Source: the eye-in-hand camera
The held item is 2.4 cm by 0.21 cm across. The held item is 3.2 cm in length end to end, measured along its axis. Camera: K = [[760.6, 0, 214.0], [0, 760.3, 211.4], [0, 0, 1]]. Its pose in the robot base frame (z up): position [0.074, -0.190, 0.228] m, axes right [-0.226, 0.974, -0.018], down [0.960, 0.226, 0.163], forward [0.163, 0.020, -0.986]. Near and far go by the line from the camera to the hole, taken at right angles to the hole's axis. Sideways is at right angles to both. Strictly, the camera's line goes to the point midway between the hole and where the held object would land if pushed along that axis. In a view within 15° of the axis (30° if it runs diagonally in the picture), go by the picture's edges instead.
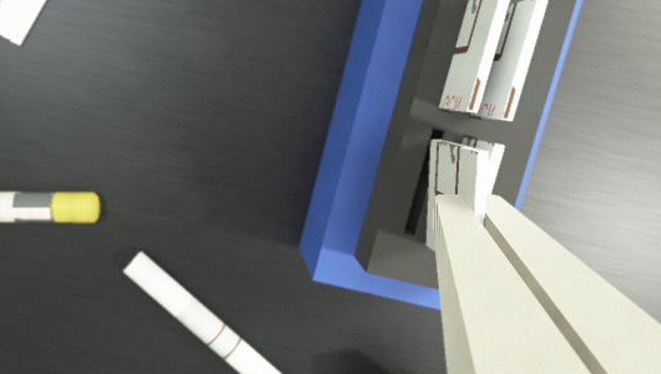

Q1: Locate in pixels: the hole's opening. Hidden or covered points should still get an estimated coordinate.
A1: [424, 182]

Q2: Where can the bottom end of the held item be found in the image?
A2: [432, 192]

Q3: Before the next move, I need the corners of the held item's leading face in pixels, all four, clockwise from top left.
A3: [430, 139], [440, 139], [435, 244], [425, 244]

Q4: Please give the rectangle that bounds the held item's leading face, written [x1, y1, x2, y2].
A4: [425, 139, 440, 244]

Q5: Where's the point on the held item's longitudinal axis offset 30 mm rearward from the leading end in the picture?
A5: [476, 215]

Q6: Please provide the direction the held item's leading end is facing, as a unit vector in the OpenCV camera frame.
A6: [0.01, -0.16, 0.99]

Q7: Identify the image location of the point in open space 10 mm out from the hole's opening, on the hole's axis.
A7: [436, 188]

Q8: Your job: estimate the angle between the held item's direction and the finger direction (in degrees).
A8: 21°

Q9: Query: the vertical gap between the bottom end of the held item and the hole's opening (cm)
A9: 0.0 cm

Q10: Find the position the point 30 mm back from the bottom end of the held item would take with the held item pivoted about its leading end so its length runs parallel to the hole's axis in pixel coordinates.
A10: [475, 214]

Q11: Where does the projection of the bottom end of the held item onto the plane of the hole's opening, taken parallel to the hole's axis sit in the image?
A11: [432, 192]

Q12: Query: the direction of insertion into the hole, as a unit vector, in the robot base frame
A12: [0.00, 0.00, -1.00]

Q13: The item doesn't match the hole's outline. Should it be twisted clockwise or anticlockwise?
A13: clockwise

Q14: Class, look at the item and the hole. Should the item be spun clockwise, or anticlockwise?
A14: clockwise

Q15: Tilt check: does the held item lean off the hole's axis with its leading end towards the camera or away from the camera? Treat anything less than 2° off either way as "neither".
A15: neither

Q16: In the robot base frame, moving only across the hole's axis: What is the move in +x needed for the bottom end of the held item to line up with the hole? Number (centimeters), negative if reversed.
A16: -0.2

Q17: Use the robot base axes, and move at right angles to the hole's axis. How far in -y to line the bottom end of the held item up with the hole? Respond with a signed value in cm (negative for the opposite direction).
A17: 0.2

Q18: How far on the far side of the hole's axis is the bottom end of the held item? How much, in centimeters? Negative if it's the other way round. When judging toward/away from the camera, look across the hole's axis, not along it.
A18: 0.3

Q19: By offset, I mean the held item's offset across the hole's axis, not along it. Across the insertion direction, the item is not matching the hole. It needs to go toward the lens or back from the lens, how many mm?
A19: Toward the lens, 3 mm.

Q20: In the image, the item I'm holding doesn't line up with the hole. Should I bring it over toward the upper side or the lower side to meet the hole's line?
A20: upper

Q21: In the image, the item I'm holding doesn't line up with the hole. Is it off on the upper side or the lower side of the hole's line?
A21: lower

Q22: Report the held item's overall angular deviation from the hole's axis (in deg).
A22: 0°
